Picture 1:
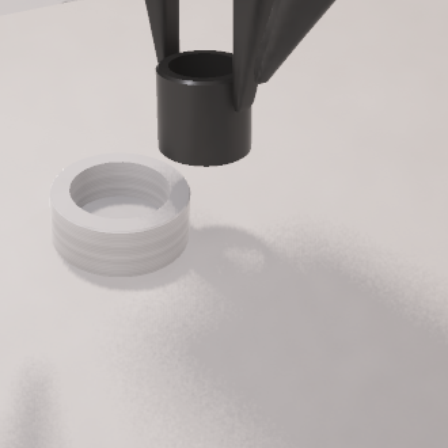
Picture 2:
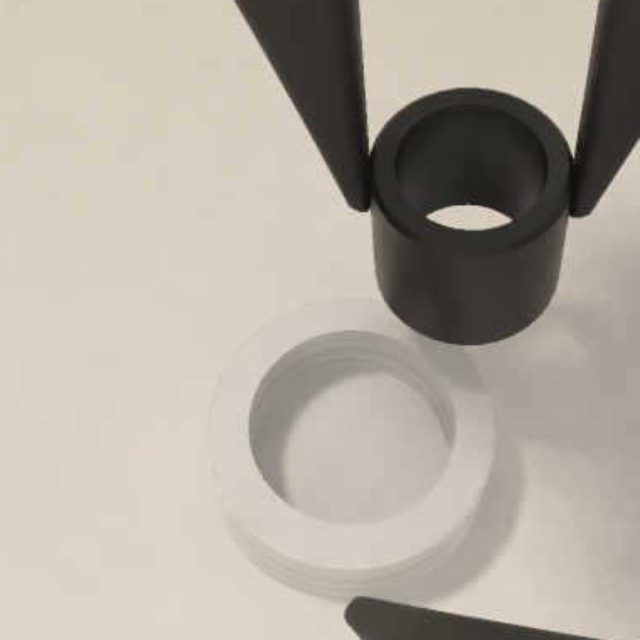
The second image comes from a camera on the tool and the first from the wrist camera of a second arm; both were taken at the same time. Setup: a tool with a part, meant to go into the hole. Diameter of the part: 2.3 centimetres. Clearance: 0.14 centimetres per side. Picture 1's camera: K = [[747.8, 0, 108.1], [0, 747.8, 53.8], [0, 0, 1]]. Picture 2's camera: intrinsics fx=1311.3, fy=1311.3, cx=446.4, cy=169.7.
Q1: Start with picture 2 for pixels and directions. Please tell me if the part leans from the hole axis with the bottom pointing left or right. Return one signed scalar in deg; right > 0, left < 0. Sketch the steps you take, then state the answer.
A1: Bottom at [467, 262]
20 mm back along its center line: [471, 170]
If it were straight, that would be at [486, 172]
The difference has a component of 15.1 px left
At about 8.98 px/mm, that's 15.1 / 8.98 = 1.7 mm
Its tail end leans asin(1.7 / 20) = 5° that way, so its bottom points right
Answer: +5
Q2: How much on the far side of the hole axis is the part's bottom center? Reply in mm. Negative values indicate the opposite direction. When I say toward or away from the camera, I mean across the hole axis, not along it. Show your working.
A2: Picture 2: bottom at [467, 262], hole at [352, 423]
Picture 1: bottom at [204, 144], hole at [119, 188]
Let g be the gap along the axis, d the offset away from picture 2's camera, and s the offset to the right in picture 2
s ≈ 10.9 mm
In picture 2 it looks 20.6 mm out along the axis: 0.39 g + 0.92 d - 0.08 s = 20.6
In picture 1 it looks 10.7 mm out along the axis: 0.83 g + 0.29 d - 0.47 s = 10.7
Solving: g = 12.8 mm, d = 17.9 mm
Answer: +17.9
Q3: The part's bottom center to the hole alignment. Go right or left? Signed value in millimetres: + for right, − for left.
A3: -10.9
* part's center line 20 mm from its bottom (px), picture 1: [203, 69]
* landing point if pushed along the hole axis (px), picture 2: [456, 310]
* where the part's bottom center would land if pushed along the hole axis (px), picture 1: [202, 188]
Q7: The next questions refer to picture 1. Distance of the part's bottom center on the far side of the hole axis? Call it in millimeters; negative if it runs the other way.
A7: +1.7
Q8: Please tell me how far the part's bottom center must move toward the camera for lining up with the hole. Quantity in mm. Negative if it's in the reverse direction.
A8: +1.7
